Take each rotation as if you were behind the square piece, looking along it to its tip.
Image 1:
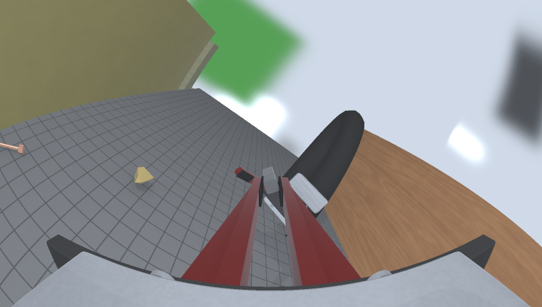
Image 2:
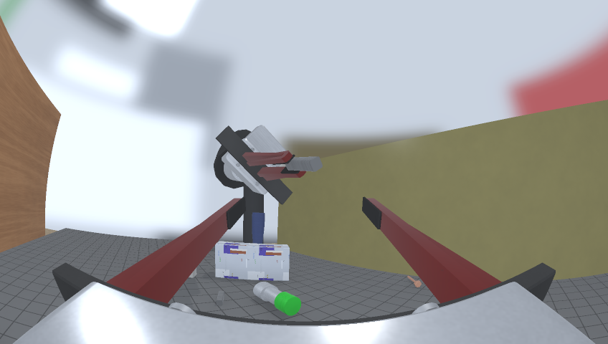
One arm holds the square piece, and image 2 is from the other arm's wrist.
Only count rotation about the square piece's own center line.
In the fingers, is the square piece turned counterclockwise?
Yes
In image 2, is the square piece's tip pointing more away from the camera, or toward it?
Toward
